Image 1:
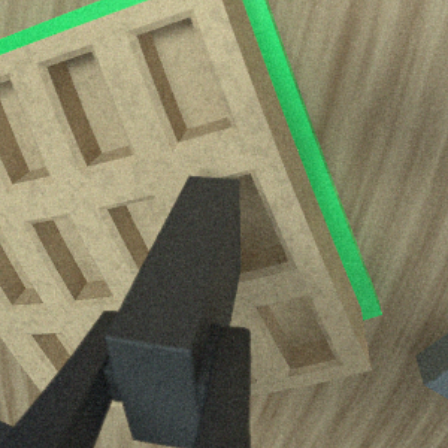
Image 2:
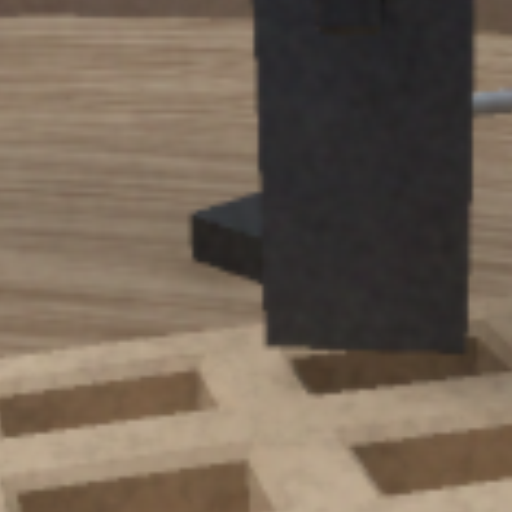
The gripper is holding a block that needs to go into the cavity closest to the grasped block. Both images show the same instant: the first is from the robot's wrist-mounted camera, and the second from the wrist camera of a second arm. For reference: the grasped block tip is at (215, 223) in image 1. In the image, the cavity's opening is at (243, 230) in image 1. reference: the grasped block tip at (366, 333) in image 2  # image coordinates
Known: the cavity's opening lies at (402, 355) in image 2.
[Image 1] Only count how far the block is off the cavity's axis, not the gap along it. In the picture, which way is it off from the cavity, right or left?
left
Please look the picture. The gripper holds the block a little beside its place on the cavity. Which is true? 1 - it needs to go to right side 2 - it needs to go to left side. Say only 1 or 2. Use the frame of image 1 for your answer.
1
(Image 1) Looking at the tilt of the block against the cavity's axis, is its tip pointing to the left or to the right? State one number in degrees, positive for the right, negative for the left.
0
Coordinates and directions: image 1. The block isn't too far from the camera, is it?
No, it isn't.
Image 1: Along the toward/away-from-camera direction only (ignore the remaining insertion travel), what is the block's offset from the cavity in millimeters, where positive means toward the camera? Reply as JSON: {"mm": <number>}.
{"mm": 4}
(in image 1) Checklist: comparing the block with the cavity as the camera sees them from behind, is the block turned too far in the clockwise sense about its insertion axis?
Yes
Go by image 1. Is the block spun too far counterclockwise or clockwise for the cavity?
Clockwise
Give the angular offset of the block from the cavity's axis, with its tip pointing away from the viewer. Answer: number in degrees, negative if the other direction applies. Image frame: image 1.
0
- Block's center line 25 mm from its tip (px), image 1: (199, 274)
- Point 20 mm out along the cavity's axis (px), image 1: (235, 267)
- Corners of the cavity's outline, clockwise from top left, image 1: (196, 190), (249, 176), (288, 265), (238, 277)
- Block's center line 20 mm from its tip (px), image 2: (367, 207)
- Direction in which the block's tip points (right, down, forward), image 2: [0.07, 0.84, 0.54]
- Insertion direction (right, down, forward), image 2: [0.07, 0.84, 0.54]
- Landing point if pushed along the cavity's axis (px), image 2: (366, 372)
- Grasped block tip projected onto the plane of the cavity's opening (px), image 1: (219, 213)
